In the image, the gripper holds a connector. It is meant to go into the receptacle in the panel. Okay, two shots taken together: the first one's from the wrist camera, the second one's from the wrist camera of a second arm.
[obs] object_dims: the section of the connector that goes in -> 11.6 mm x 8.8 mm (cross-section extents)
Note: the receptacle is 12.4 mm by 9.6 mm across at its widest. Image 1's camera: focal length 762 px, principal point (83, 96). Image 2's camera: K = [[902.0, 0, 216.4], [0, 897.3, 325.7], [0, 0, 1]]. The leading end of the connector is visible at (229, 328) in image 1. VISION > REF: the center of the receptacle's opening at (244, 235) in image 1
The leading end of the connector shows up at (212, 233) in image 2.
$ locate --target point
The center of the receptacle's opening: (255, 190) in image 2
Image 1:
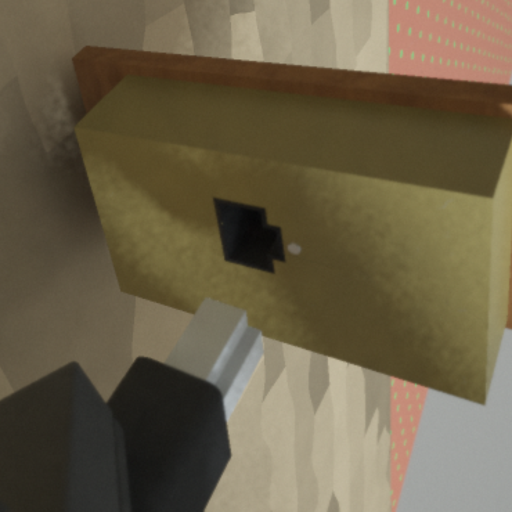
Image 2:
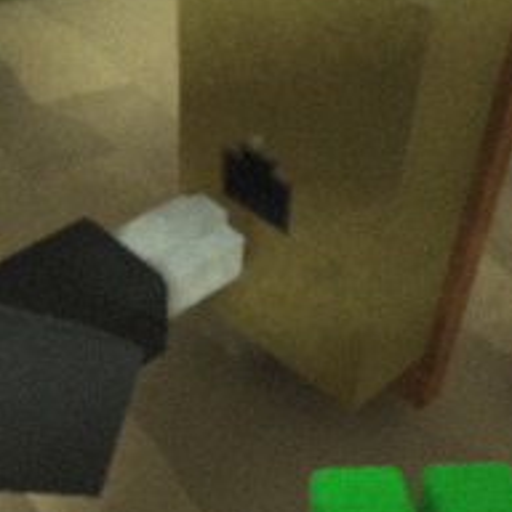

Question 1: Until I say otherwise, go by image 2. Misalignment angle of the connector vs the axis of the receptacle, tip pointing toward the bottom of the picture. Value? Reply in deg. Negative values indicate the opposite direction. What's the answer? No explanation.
0
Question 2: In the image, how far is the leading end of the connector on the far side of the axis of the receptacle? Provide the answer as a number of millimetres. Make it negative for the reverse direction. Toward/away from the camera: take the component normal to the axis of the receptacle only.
-6.3
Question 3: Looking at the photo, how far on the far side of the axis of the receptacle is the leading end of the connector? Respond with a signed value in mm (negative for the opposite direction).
-6.3
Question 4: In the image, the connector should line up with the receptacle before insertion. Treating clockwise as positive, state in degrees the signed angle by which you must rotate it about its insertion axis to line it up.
-3°
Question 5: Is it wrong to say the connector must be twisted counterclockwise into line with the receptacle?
No
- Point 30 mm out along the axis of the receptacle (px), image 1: (157, 372)
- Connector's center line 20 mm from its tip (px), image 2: (95, 301)
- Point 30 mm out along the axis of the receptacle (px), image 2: (95, 280)
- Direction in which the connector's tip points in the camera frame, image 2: [0.72, -0.48, 0.51]
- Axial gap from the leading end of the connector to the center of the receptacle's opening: 14.4 mm
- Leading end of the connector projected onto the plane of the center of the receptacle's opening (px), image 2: (286, 190)
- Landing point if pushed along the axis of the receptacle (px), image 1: (265, 266)
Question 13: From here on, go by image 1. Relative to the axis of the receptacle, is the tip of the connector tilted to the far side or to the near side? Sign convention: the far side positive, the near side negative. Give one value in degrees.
0
